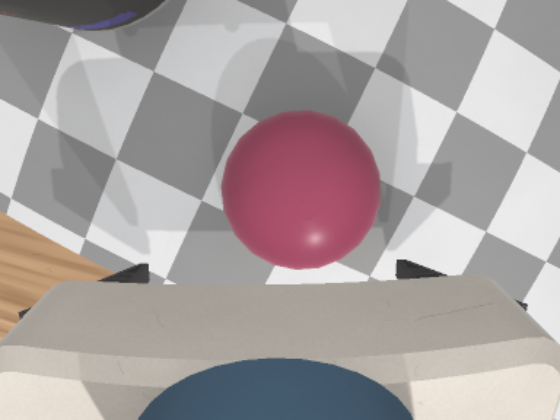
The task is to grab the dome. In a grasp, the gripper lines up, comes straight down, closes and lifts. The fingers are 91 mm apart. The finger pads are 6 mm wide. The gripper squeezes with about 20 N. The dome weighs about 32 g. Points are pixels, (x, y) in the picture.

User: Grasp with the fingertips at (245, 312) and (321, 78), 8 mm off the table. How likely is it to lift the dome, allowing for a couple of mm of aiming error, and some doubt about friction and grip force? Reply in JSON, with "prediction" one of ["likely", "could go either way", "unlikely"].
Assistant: {"prediction": "likely"}
